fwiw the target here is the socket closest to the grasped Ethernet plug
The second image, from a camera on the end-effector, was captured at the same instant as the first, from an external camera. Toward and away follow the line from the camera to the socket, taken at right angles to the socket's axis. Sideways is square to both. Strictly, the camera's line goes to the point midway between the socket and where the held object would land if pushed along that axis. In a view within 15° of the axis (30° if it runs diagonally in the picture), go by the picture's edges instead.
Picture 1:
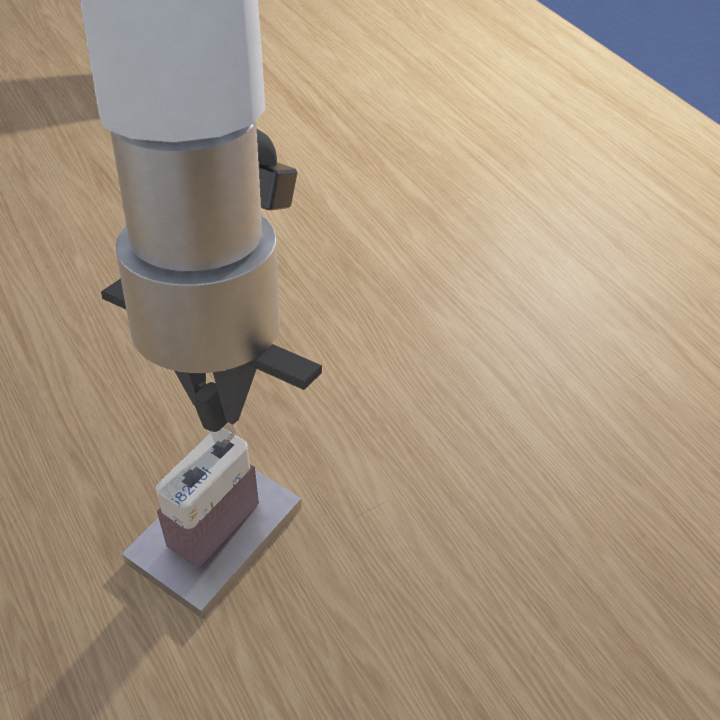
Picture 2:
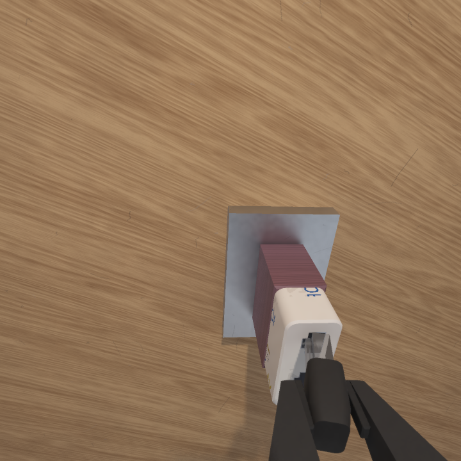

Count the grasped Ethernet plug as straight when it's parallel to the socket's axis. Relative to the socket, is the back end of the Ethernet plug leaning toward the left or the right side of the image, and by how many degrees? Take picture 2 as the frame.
Toward the left side, 13 degrees
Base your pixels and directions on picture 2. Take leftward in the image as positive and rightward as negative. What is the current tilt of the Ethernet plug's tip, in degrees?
-13°
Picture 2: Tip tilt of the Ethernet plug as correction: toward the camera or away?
As correction, the tip should be tilted 7° toward the camera.
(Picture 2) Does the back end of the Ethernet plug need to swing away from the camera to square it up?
Yes
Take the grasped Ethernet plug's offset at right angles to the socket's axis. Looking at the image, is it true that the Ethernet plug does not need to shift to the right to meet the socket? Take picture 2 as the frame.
Yes
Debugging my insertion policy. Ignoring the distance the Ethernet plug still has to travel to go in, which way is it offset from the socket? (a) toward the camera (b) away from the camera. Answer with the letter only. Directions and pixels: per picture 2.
a
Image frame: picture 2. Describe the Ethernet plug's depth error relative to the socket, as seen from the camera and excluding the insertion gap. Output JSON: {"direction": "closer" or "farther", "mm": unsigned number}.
{"direction": "closer", "mm": 3.7}
